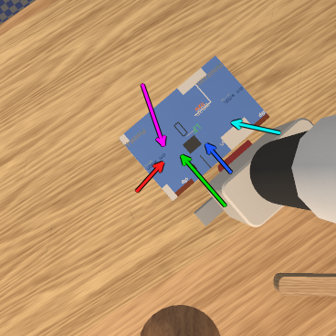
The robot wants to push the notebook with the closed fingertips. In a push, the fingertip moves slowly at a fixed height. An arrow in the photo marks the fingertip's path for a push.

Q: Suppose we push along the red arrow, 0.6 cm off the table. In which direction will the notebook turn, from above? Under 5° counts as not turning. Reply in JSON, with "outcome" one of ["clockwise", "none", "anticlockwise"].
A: {"outcome": "none"}
